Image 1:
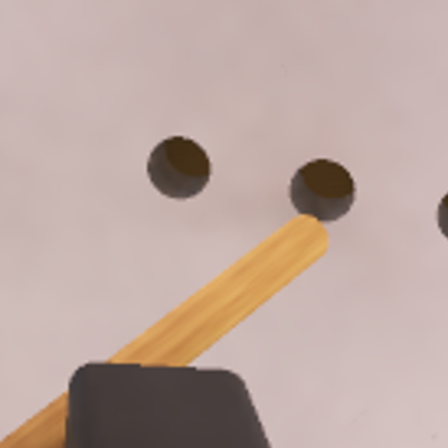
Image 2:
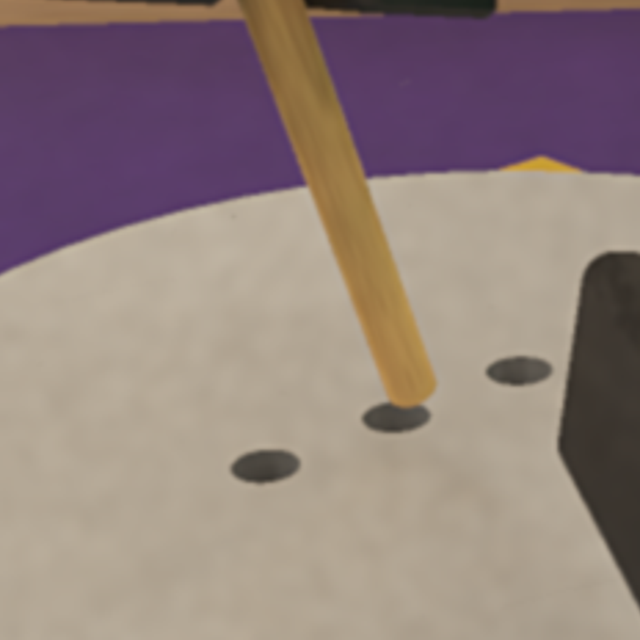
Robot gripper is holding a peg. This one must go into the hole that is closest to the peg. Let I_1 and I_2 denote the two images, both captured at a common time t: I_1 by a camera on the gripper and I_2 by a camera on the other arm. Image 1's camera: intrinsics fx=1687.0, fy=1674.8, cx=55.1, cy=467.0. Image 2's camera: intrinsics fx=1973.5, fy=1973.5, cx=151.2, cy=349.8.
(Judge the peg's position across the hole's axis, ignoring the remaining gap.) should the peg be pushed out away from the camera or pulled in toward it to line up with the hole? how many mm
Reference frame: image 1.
pulled in toward the camera, 2.9 mm
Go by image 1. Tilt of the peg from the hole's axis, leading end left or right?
Right
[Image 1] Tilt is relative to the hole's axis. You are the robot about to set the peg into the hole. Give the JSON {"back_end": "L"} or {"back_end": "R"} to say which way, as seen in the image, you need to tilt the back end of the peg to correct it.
{"back_end": "R"}
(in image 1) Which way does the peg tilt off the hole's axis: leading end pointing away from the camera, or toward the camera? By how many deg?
Toward, 15°
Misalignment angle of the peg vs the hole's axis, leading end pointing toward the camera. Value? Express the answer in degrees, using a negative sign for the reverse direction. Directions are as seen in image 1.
15
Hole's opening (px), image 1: (322, 191)
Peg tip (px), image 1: (309, 235)
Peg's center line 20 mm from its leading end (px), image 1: (185, 333)
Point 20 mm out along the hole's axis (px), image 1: (289, 265)
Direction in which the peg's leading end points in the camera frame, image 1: [0.59, -0.48, 0.65]
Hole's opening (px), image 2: (396, 417)
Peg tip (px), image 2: (412, 390)
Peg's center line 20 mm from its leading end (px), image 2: (347, 213)
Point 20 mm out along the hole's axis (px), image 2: (379, 192)
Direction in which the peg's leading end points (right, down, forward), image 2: [0.33, 0.68, 0.66]
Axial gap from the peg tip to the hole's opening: 0.36 cm
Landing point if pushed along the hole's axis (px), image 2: (415, 430)
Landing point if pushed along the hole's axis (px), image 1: (315, 222)
